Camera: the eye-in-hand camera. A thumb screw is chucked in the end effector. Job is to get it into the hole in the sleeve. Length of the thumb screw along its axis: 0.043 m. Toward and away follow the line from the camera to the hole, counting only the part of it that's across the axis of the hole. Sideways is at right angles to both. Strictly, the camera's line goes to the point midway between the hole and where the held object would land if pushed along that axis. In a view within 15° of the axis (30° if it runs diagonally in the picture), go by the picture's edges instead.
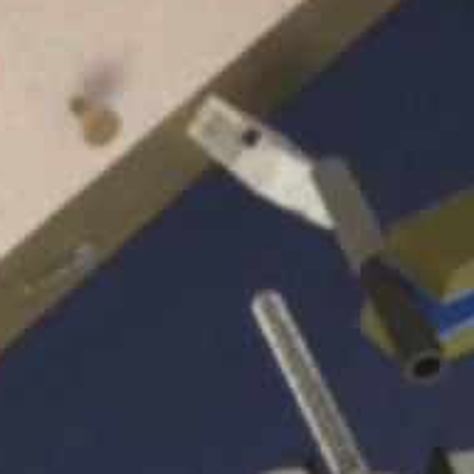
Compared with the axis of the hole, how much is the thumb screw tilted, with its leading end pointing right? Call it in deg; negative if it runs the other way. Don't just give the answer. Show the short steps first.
Leading end at [266, 301]
30 mm back along its center line: [344, 459]
If it were straight, that would be at [326, 462]
The difference has a component of 18.1 px right
At about 8.34 px/mm, that's 18.1 / 8.34 = 2.2 mm
Its back end leans asin(2.2 / 30) = 4° that way, so its leading end points left
Answer: -4
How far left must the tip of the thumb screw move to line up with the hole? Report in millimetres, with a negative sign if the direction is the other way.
-17.7
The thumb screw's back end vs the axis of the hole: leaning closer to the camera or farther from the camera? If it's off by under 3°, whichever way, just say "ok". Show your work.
If it were straight, the thumb screw would be seen about 43° from end-on
It's seen about 45° from end-on
Its back end leans 45 - 43 = 2° farther from the camera, so its leading end points closer to the camera
Answer: ok
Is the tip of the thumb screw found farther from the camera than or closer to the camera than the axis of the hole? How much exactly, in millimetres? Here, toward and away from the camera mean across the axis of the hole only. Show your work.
Leading end at [266, 301], hole at [427, 367]
Gap along the axis ≈ 1.0 mm
Pushed straight in, it lands at [264, 296]
Its miss has a component of 130.5 px closer to the camera
Scale that way ≈ 4.61 px/mm
Offset = 130.5 / 4.61 = 28.3 mm
Answer: closer, 28.3 mm
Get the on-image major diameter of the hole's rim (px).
31 px
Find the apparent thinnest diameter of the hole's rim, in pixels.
20 px
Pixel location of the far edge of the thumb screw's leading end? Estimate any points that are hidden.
[270, 309]
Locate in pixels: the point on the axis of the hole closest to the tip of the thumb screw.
[429, 372]
